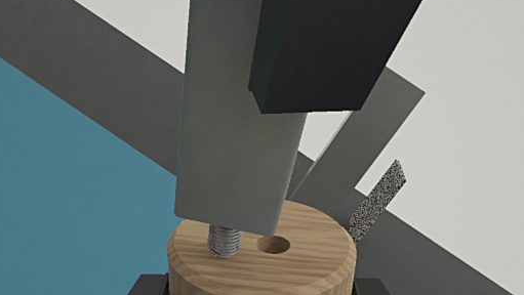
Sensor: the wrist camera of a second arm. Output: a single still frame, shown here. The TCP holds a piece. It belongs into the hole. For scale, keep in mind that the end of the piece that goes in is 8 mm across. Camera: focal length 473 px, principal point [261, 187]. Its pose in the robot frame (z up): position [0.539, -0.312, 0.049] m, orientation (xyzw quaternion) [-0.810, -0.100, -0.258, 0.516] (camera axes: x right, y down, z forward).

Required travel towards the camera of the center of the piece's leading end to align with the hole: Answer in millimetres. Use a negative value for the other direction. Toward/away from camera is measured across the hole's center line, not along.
-3.9
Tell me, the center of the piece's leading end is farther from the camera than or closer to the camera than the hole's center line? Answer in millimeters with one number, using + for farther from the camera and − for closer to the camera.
-3.9
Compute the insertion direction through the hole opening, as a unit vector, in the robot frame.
[0.49, -0.03, -0.87]
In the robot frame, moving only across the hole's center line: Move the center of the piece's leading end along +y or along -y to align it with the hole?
+y
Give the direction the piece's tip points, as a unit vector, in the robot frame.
[0.38, 0.34, -0.86]
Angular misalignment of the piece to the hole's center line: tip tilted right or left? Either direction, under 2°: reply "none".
left
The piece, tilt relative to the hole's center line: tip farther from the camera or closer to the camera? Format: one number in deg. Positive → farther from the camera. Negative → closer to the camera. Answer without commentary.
21
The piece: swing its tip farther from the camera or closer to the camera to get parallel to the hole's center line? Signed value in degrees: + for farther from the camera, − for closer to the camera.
-21
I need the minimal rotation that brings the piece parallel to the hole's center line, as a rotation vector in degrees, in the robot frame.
[-18, -5, -10]
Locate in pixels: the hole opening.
[273, 244]
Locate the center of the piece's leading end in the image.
[223, 244]
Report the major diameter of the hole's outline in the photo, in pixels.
35 px
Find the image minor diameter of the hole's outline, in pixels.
18 px
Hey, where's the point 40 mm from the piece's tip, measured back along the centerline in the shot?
[247, 109]
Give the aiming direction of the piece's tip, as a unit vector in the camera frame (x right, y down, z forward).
[-0.16, 0.69, 0.71]
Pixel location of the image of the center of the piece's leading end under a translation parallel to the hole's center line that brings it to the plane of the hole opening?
[223, 251]
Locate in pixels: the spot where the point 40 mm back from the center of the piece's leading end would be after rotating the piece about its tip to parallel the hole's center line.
[223, 75]
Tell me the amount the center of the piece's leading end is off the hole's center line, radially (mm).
12.5 mm
